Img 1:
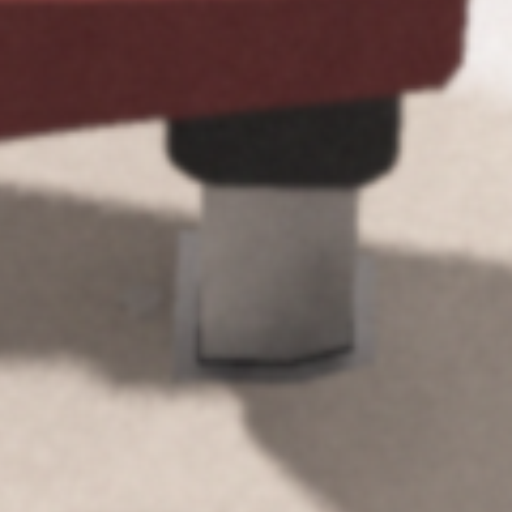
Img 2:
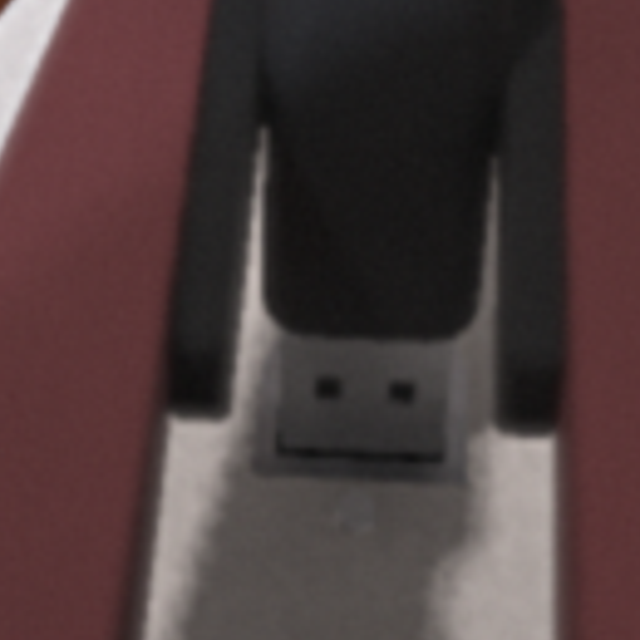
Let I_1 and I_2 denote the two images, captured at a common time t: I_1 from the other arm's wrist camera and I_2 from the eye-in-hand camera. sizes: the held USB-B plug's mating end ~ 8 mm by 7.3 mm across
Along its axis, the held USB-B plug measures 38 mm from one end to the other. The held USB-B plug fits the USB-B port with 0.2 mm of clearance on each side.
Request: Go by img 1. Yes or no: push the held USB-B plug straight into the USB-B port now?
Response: Yes. It's lined up and straight, so push it straight in.
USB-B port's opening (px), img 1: [275, 307]
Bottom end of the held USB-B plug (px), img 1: [277, 305]
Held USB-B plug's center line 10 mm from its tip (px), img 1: [282, 152]
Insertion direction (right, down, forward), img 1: [0.01, 0.68, 0.73]
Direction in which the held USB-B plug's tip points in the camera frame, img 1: [0.01, 0.68, 0.73]
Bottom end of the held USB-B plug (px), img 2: [365, 386]
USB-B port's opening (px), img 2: [364, 389]
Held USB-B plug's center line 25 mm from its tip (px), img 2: [384, 69]
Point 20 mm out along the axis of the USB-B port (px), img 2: [380, 143]
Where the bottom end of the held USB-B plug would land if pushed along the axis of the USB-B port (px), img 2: [364, 388]
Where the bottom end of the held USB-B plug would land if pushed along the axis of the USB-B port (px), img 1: [277, 307]
